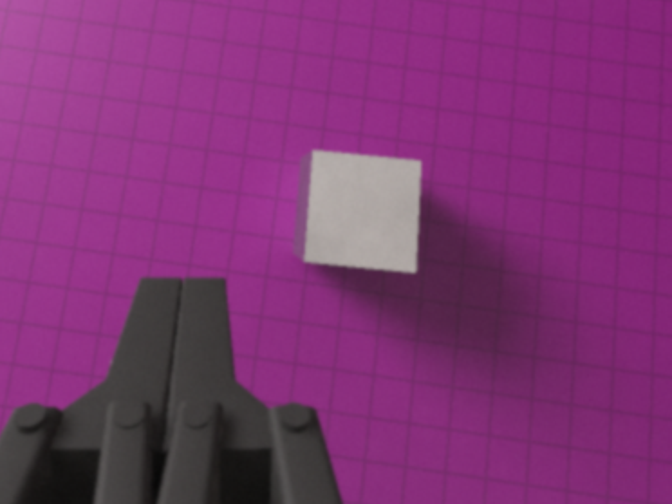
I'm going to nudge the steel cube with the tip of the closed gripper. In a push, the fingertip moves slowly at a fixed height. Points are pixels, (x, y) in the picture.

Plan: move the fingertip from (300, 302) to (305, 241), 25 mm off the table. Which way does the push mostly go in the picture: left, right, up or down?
up

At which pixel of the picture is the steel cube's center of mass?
(352, 209)

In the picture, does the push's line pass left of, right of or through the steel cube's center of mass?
Left of it

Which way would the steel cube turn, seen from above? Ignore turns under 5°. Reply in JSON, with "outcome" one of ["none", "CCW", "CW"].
{"outcome": "CW"}
